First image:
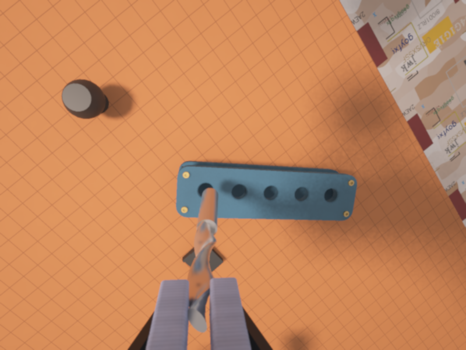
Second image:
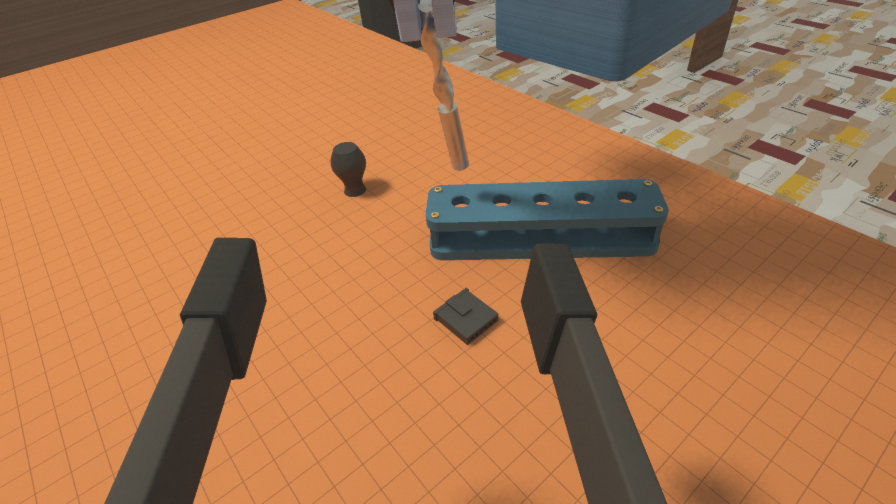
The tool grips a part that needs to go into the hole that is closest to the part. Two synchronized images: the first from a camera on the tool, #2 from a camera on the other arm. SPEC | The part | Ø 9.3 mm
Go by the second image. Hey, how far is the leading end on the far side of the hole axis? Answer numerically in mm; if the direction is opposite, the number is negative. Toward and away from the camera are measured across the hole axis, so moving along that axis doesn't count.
2.7
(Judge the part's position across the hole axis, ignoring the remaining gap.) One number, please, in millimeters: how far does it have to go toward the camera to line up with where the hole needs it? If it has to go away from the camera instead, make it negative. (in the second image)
+2.7 mm
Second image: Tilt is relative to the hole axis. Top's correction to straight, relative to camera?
9° away from the camera.
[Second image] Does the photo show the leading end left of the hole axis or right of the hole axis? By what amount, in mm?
1.3 mm right
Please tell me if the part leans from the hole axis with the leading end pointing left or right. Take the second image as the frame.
Right
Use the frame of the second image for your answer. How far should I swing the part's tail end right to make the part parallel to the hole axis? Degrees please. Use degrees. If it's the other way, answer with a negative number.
7
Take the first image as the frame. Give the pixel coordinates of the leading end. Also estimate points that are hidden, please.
(210, 194)
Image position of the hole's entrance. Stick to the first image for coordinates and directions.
(205, 190)
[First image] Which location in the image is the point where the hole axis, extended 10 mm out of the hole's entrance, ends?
(206, 194)
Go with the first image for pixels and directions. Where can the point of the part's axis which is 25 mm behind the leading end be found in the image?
(208, 215)
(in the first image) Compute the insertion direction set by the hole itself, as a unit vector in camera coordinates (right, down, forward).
[-0.16, -0.18, 0.97]
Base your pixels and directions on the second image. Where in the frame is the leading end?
(460, 165)
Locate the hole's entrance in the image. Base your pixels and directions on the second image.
(460, 200)
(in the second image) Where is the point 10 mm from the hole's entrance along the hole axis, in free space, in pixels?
(459, 185)
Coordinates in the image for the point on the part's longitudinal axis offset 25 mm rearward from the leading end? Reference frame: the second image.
(452, 127)
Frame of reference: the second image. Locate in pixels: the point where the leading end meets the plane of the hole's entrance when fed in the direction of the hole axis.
(463, 197)
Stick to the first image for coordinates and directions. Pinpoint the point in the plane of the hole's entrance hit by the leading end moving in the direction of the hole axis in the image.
(207, 186)
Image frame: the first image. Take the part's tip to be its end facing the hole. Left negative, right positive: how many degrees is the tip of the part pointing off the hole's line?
7°
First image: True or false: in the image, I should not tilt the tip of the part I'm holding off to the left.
False
